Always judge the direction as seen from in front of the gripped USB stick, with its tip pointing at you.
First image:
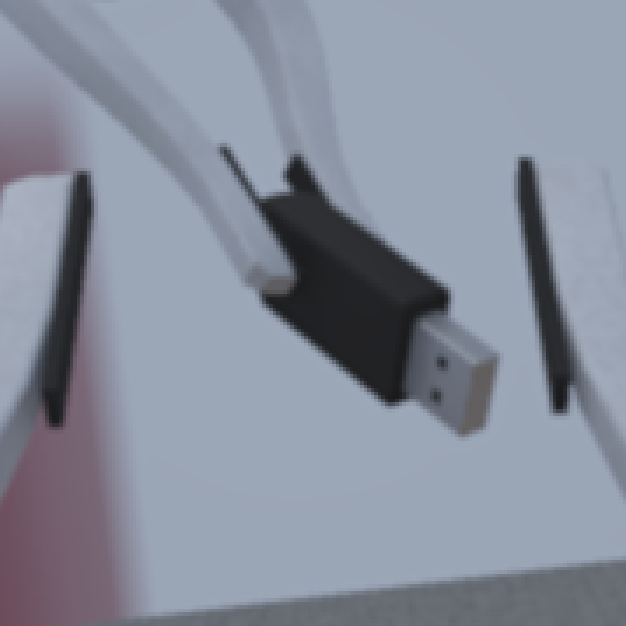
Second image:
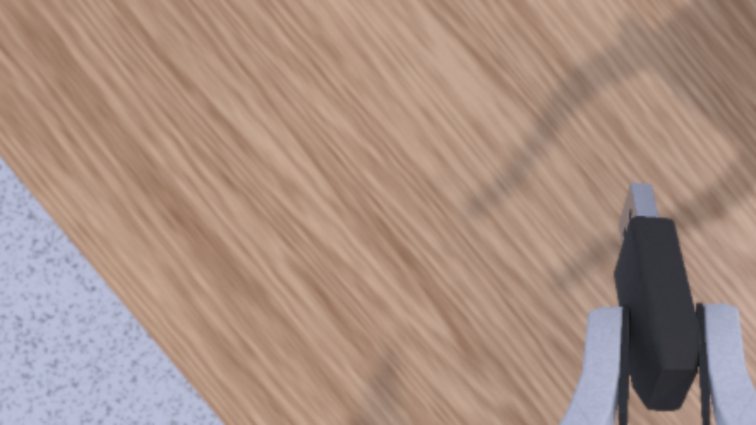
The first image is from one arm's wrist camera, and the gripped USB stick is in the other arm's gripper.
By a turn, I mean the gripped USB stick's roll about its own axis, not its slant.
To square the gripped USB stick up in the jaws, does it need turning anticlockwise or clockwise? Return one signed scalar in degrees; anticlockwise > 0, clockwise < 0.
-16
